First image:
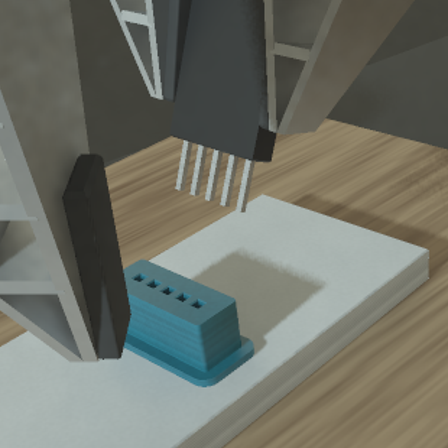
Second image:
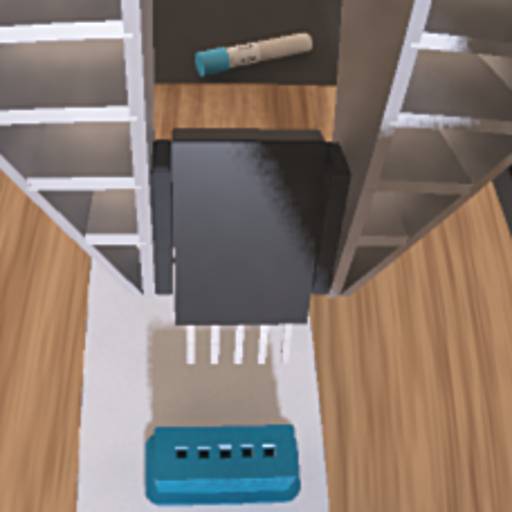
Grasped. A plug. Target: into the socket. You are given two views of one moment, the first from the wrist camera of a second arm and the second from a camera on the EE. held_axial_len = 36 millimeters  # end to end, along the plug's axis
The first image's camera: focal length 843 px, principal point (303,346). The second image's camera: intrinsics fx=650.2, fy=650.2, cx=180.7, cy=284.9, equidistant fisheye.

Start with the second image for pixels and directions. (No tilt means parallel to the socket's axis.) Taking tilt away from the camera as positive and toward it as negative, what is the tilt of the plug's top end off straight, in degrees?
+24°
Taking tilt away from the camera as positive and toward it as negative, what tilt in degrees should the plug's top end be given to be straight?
-24°
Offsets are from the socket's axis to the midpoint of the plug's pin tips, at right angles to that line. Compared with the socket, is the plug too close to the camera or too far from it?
Too far
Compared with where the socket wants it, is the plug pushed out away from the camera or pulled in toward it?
Pushed out
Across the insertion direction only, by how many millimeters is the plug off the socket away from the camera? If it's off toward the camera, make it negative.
+10.5 mm
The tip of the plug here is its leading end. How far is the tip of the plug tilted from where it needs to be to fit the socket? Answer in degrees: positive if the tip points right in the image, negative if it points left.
+5°
